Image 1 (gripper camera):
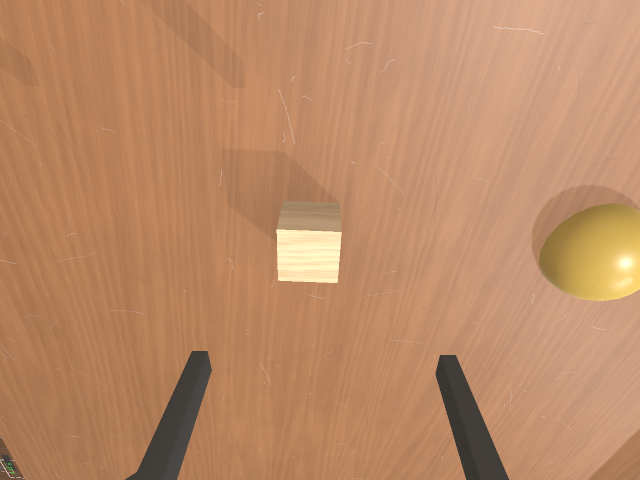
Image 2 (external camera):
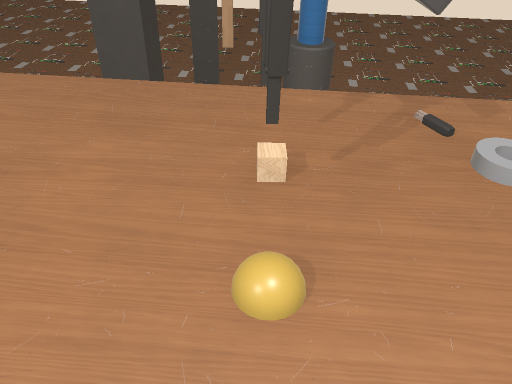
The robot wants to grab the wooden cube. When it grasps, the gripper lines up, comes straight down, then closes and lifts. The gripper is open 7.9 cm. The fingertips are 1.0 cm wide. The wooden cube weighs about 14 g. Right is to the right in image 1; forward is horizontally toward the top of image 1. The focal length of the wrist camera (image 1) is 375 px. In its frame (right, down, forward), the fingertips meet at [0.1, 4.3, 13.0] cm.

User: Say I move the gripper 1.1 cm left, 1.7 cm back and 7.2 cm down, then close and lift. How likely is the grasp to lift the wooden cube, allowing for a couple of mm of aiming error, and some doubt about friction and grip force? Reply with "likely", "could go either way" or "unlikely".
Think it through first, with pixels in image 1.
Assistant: Open fingertips: [229, 274] and [377, 276]
Their height above the table: 1.2 cm
Way in: clear.
Between the pads: nothing. They close 0.3 cm to the side of it.
Answer: unlikely

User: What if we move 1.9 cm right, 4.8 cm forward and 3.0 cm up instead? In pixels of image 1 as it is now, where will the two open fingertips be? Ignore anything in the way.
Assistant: [224, 324] and [601, 330]

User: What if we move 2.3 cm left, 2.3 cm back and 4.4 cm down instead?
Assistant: [194, 319] and [358, 321]

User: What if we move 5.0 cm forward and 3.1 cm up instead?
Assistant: [133, 318] and [514, 324]

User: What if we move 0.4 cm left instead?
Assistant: [198, 361] and [426, 365]
